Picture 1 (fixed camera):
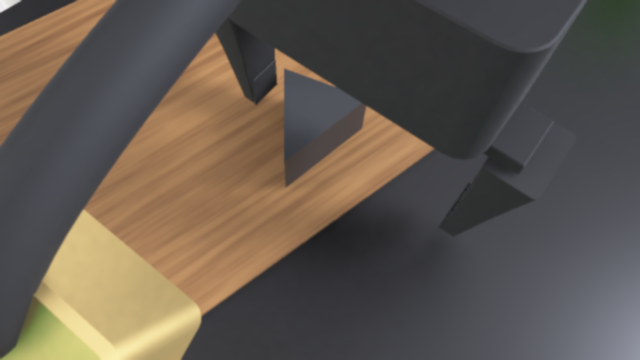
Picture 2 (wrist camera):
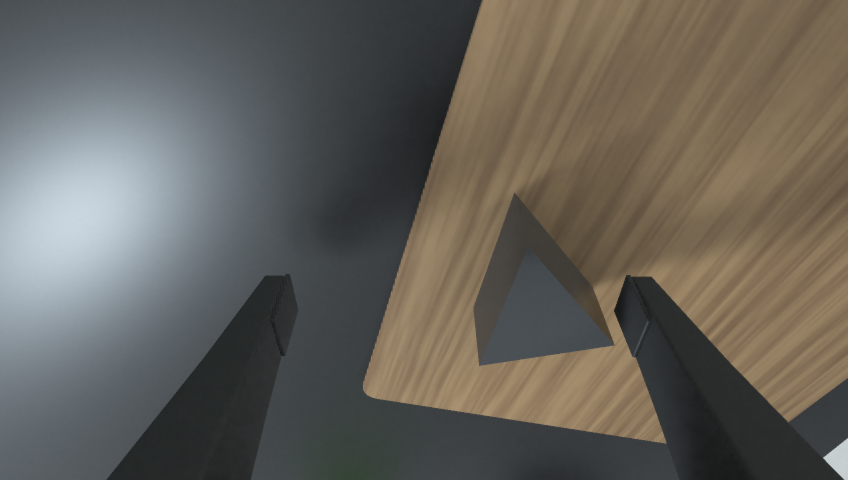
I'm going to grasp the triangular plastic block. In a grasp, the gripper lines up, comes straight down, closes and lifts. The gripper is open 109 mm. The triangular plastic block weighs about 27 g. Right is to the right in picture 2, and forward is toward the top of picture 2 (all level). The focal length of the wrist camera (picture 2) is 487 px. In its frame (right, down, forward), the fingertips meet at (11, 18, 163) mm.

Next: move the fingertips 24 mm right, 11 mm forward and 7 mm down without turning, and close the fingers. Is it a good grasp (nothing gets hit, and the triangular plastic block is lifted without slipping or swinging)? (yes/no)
yes

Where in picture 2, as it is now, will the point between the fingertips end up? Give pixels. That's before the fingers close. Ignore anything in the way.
(528, 254)

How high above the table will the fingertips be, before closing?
7 mm

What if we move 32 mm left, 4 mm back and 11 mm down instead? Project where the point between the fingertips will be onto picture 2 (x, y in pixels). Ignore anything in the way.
(364, 278)
